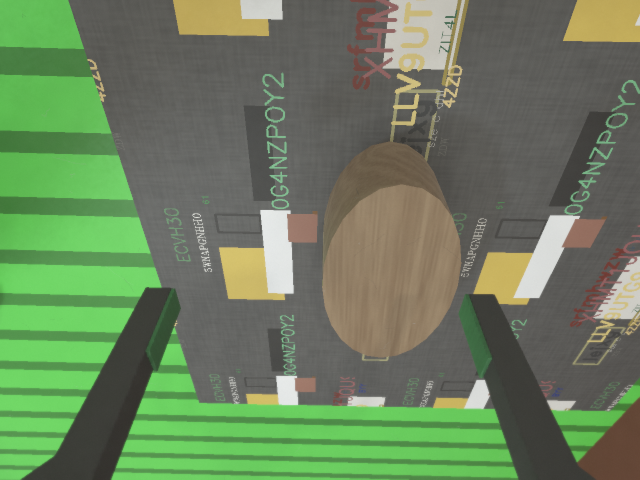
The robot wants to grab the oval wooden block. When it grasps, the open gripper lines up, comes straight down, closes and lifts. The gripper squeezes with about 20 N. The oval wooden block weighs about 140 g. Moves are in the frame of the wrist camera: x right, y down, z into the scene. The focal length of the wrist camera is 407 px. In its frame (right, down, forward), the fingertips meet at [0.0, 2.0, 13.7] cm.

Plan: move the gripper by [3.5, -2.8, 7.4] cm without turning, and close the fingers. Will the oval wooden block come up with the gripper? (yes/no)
yes

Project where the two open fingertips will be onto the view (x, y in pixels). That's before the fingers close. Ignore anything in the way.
[295, 223] and [479, 227]

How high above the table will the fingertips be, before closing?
1.1 cm

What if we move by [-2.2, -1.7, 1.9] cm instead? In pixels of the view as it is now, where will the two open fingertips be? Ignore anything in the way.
[137, 247] and [386, 252]

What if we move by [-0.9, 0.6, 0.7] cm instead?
[160, 313] and [430, 318]

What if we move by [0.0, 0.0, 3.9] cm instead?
[209, 285] and [429, 289]

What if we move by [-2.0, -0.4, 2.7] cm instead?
[150, 279] and [387, 284]
